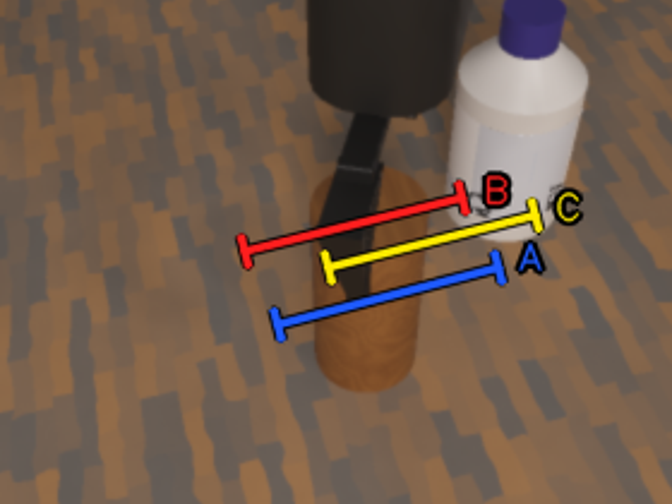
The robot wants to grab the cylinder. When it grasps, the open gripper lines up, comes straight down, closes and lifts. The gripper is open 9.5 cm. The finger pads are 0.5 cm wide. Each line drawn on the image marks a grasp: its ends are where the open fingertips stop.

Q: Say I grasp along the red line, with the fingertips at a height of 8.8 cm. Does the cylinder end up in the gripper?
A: Yes
